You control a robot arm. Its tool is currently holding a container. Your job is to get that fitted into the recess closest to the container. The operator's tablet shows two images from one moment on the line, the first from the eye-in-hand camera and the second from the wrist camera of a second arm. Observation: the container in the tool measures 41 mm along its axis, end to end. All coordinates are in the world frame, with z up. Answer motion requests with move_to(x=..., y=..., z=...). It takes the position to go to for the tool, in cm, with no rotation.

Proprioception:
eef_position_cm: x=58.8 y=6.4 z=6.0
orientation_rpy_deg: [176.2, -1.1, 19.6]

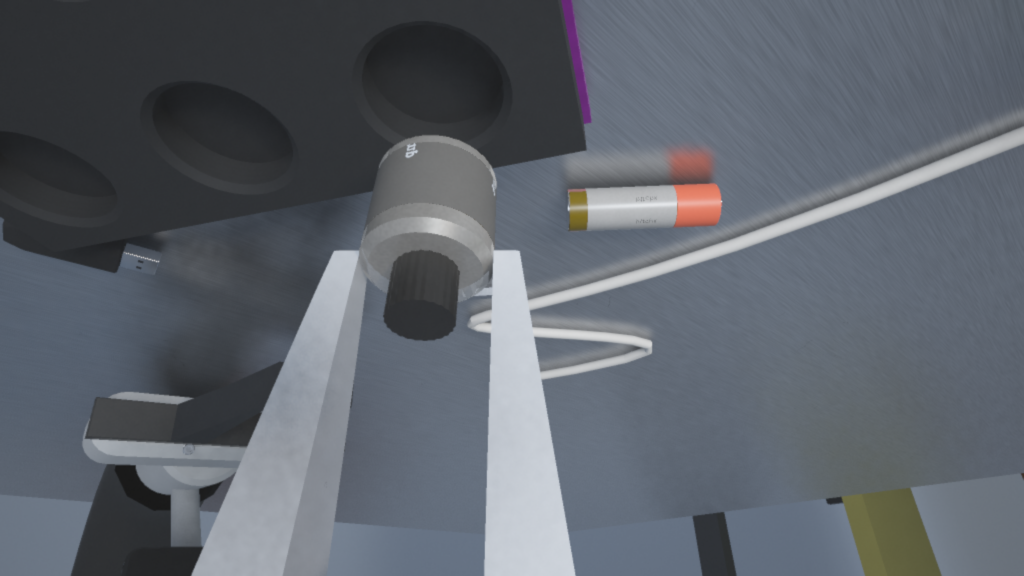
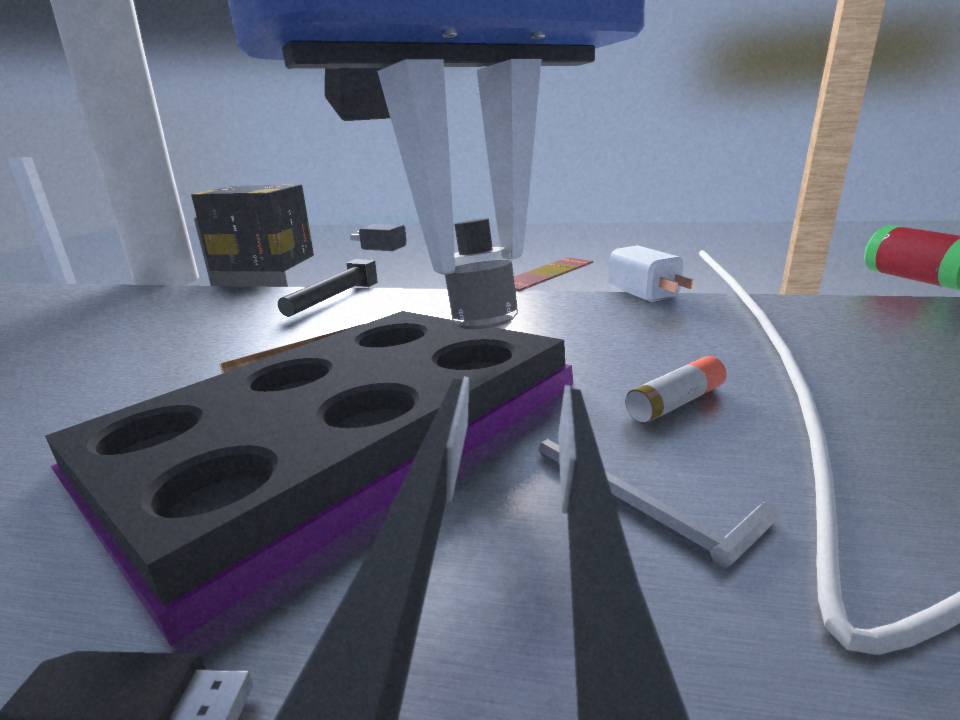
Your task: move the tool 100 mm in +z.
move_to(x=58.8, y=6.4, z=16.0)
